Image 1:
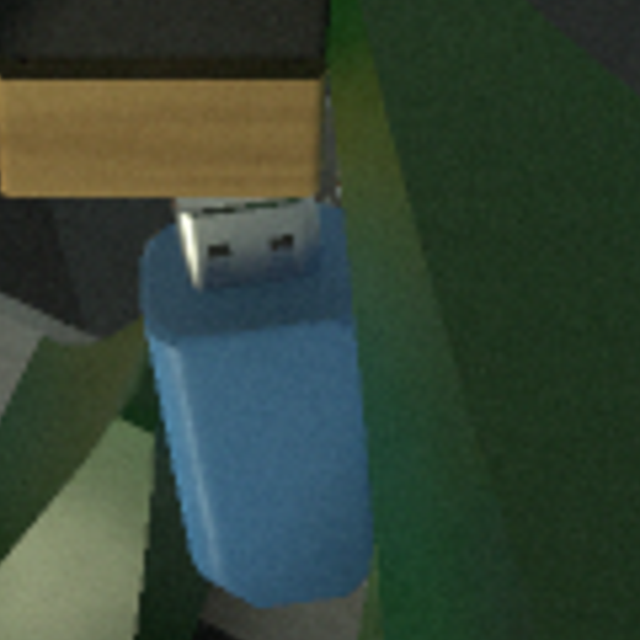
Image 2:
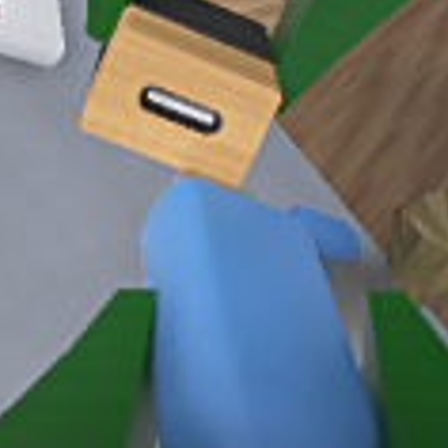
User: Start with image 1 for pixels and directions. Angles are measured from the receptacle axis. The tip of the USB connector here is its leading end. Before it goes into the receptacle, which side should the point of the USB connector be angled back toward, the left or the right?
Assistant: It should be angled back toward the right.

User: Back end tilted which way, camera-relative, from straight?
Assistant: Away from the camera.

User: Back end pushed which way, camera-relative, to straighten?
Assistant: Toward the camera.

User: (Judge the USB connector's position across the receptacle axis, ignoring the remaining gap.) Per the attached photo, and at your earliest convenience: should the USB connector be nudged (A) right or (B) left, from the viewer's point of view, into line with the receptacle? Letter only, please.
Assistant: B

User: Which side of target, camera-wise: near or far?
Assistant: Far.

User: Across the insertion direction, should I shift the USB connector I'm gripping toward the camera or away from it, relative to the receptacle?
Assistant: I should shift it toward the camera.

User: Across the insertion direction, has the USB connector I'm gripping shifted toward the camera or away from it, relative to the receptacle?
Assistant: It has shifted away from the camera.
